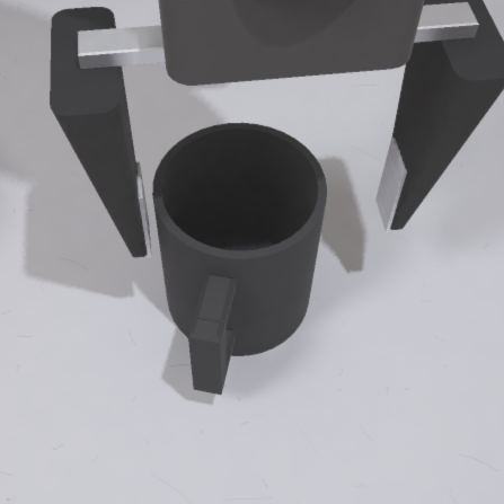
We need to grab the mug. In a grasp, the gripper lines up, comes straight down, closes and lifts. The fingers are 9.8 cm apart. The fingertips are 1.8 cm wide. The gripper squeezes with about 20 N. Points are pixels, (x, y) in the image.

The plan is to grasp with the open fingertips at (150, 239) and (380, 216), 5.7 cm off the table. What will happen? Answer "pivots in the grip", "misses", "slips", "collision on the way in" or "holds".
holds
